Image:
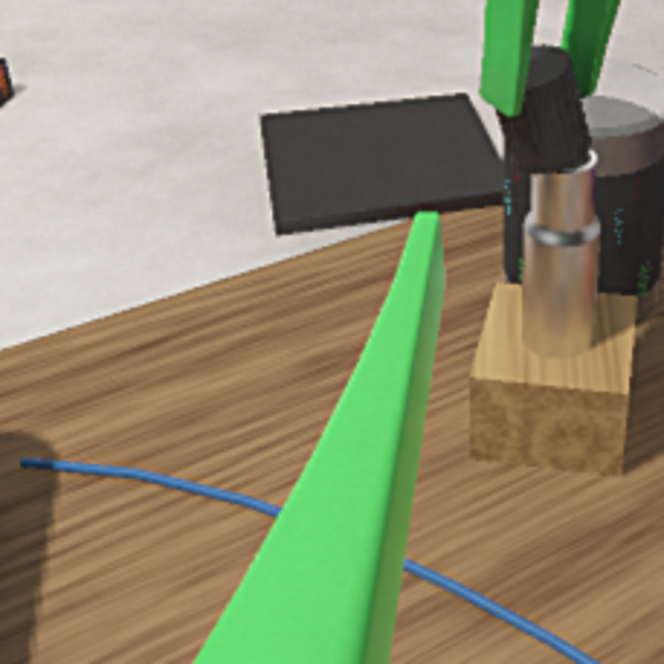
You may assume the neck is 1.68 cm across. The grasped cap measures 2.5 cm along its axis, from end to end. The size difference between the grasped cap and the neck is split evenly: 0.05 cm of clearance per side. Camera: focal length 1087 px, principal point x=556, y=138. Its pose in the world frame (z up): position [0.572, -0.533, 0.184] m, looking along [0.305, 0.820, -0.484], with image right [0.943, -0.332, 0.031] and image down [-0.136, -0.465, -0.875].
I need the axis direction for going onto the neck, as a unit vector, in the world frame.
[0.00, 0.00, -1.00]
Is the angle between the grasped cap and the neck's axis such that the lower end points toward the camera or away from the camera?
away
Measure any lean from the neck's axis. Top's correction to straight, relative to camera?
5° away from the camera.
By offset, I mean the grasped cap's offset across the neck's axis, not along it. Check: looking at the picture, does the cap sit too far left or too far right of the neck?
Too far left
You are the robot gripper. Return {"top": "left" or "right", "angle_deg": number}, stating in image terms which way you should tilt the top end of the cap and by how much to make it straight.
{"top": "right", "angle_deg": 15}
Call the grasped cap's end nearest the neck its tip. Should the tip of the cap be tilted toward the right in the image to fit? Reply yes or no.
no
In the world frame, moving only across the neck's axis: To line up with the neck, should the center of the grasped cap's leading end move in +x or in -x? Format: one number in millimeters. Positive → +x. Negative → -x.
4.2
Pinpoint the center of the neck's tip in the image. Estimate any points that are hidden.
x=565, y=156
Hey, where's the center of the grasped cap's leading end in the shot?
x=550, y=149
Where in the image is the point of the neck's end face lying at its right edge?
x=597, y=157
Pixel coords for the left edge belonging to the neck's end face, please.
x=532, y=155
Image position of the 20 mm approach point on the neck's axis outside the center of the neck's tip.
x=567, y=87
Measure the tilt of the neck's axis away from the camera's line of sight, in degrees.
60 deg
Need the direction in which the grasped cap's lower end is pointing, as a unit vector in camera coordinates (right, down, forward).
[0.22, 0.81, 0.54]
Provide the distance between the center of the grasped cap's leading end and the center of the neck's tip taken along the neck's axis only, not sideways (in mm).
3.0 mm
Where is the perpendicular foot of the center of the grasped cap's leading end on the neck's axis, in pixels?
x=565, y=146
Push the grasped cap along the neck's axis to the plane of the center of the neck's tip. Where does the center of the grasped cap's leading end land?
x=550, y=159
